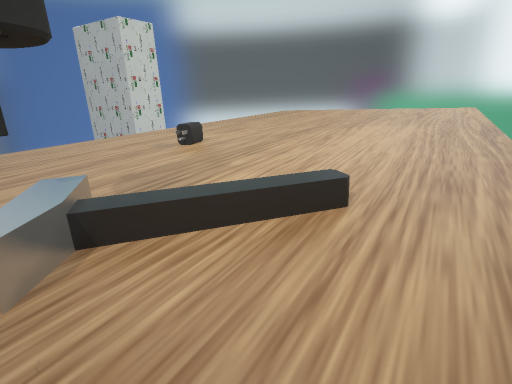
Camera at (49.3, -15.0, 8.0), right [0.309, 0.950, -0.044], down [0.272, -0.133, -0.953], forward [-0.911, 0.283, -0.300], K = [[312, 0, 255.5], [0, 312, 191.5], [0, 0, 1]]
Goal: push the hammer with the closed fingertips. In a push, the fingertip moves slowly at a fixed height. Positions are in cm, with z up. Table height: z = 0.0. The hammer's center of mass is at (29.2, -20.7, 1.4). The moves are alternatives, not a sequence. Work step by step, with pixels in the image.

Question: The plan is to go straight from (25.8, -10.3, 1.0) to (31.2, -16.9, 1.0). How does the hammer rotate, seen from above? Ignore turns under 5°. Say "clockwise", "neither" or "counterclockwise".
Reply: Center of mass: (67, 217)
Path: (224, 187) to (133, 226)
Looking along the push, its line passes 3.9 cm left of the center of mass.
Pushing on the left turns it clockwise.
Answer: clockwise

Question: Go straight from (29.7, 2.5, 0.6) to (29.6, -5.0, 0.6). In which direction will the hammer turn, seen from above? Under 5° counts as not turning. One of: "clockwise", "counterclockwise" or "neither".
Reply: Center of mass: (67, 217)
Path: (391, 184) to (305, 196)
Looking along the push, its line passes 0.1 cm left of the center of mass.
That leaves almost no lever to turn it.
Answer: neither

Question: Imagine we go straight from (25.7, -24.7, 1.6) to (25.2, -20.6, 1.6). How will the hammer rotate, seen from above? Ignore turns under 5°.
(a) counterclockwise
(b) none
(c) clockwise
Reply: Center of mass: (67, 217)
Path: (10, 206) to (80, 196)
Looking along the push, its line passes 4.0 cm left of the center of mass.
Pushing on the left turns it clockwise.
Answer: c

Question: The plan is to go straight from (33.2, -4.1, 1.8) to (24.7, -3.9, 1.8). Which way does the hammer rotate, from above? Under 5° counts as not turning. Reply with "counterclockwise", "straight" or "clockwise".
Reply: Center of mass: (67, 217)
Path: (345, 194) to (291, 167)
Looking along the push, its line passes 16.7 cm right of the center of mass.
Pushing on the right turns it counterclockwise.
Answer: counterclockwise

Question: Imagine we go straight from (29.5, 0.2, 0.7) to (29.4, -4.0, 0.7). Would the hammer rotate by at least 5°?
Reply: Center of mass: (67, 217)
Path: (365, 186) to (317, 193)
Looking along the push, its line passes 0.1 cm right of the center of mass.
That leaves almost no lever to turn it.
Answer: No

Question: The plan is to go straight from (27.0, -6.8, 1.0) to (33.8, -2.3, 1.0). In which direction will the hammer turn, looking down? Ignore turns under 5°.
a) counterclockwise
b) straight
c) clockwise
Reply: Center of mass: (67, 217)
Path: (271, 186) to (374, 204)
Looking along the push, its line passes 12.8 cm left of the center of mass.
Pushing on the left turns it clockwise.
Answer: c
